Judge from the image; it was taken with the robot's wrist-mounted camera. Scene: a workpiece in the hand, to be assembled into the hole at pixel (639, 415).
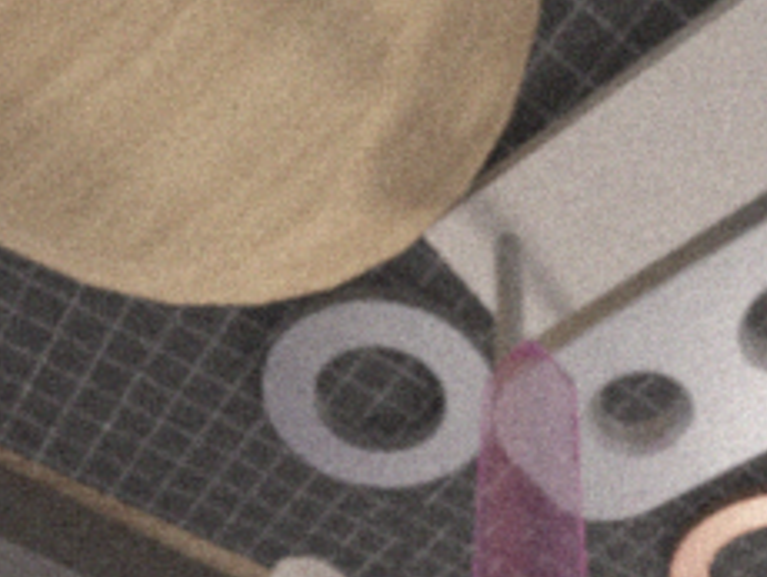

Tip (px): [529, 347]
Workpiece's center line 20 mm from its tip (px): [529, 436]
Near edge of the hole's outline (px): [637, 378]
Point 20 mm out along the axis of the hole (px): [651, 505]
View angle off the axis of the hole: 40 degrees
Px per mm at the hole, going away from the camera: 5.1
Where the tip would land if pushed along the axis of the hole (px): [529, 339]
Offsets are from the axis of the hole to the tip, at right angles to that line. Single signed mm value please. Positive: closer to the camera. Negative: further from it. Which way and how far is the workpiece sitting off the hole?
16.1
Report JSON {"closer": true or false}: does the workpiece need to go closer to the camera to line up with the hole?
{"closer": false}
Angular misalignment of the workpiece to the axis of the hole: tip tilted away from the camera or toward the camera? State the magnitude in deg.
1 degree away
